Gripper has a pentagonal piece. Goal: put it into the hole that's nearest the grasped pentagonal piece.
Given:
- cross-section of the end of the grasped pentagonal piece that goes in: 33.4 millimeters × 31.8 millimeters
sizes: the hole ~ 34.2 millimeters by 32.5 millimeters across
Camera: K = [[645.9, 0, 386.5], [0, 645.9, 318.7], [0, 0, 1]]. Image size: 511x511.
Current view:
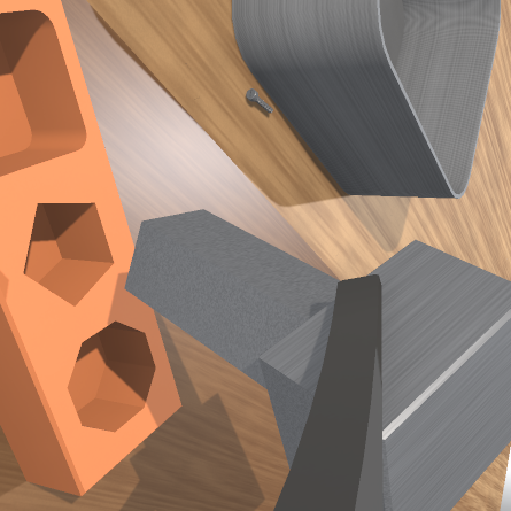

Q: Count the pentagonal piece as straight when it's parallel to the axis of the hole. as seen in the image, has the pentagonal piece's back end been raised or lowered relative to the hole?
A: it's been lowered.

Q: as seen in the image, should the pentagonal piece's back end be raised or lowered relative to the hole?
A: it should be raised.

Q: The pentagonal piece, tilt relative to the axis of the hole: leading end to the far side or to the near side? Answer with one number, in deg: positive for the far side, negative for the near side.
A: 12

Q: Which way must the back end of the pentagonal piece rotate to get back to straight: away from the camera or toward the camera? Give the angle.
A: Away from the camera, 12°

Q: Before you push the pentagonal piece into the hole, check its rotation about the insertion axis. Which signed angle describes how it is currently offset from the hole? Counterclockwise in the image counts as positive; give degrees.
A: +11°

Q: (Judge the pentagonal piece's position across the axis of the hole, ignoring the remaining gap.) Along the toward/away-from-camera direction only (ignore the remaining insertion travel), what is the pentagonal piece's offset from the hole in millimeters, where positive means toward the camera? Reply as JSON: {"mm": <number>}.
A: {"mm": -8.2}

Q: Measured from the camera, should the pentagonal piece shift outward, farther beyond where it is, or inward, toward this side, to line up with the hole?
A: Inward
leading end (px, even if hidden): (172, 257)
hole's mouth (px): (70, 250)
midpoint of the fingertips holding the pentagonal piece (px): (386, 372)
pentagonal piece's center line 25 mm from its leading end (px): (223, 288)
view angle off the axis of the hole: 41°
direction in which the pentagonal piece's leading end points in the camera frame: [-0.75, -0.41, 0.52]
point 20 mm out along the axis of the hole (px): (119, 254)

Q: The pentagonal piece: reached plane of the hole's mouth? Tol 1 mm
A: no
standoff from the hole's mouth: 32.9 mm
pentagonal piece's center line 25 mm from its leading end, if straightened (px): (240, 263)
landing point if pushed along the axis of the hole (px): (92, 251)
